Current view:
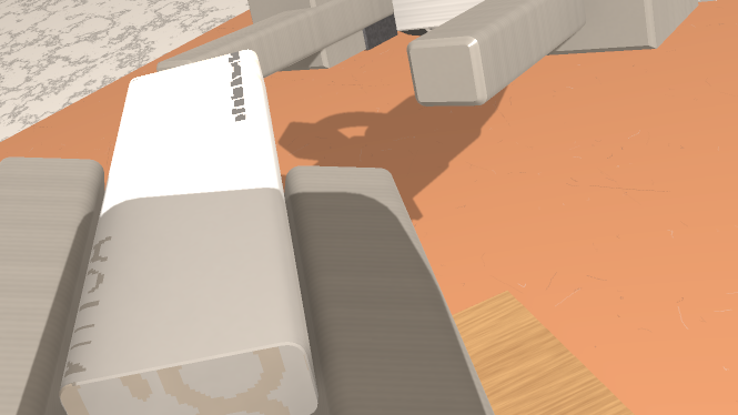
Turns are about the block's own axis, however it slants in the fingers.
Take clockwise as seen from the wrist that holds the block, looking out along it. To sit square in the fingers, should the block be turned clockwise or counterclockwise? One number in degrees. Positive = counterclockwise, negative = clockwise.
-17

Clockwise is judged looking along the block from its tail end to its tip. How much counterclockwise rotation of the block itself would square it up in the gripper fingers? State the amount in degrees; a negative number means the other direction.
-17

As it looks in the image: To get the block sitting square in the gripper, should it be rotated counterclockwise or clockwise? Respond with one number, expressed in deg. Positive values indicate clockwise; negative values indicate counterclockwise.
17
